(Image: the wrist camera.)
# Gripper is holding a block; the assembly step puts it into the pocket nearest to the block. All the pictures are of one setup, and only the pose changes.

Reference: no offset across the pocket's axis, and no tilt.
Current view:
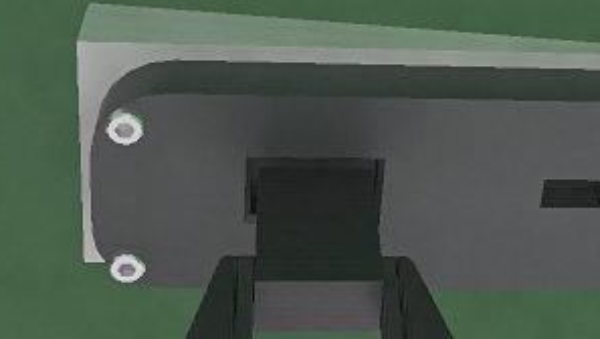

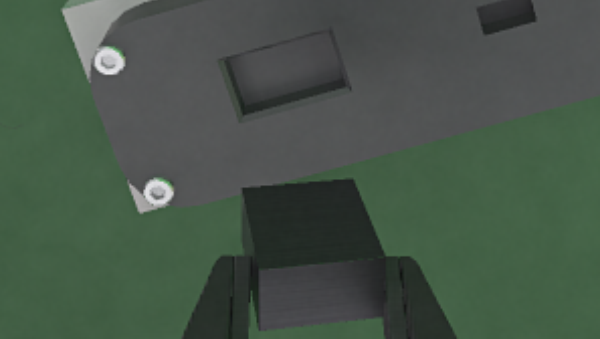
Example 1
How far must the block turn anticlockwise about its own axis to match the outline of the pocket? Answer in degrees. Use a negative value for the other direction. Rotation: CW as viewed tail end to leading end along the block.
18

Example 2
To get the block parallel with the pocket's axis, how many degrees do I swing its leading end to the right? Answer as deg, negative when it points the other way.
11

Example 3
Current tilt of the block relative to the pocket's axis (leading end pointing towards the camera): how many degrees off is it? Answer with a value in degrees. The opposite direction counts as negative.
-4

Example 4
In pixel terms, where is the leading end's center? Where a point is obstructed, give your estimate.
(297, 209)

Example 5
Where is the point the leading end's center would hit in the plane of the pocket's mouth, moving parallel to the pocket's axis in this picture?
(305, 123)

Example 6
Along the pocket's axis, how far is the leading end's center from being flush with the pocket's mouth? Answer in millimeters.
29 mm
